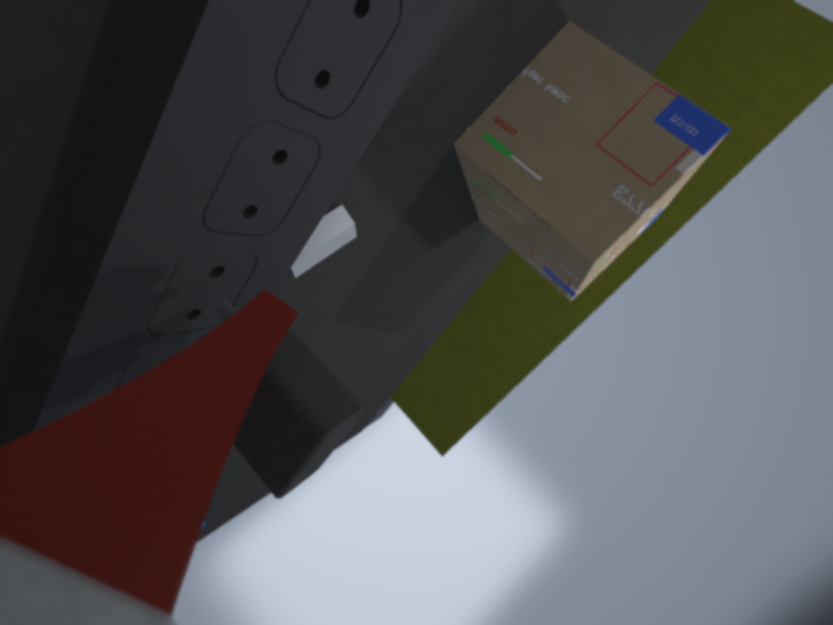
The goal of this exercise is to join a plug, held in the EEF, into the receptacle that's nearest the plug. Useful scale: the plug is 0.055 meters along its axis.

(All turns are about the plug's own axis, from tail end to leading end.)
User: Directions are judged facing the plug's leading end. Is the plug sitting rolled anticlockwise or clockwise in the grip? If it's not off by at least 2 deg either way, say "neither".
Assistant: Clockwise
